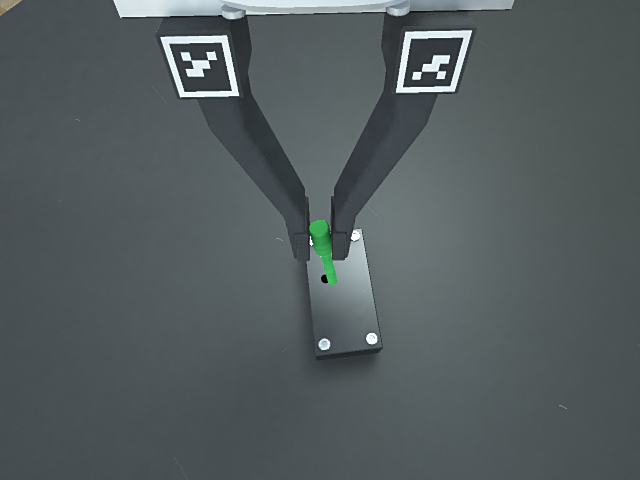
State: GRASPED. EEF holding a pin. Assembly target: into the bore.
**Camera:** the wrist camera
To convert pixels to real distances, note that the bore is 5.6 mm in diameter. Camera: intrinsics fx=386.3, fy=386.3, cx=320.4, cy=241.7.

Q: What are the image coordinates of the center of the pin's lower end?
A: [332, 280]
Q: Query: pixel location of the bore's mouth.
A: [325, 278]
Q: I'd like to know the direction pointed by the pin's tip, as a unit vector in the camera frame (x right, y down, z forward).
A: [0.16, 0.58, 0.80]
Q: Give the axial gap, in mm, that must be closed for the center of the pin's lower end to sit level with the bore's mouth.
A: 28.2 mm
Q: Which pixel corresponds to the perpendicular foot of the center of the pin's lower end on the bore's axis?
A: [325, 261]
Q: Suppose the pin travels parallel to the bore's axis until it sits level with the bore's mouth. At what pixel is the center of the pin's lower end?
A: [331, 295]
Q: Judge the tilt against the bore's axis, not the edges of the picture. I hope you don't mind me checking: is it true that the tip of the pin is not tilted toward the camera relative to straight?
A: No
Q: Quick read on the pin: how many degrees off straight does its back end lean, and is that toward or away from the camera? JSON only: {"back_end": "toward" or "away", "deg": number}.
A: {"back_end": "away", "deg": 12.0}
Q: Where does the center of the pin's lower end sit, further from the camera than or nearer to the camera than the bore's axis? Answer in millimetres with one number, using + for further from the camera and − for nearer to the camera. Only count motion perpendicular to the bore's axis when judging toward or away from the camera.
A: -10.3
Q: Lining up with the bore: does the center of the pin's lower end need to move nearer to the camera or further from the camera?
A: further
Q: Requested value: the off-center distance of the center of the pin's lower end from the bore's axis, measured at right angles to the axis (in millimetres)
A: 11.0
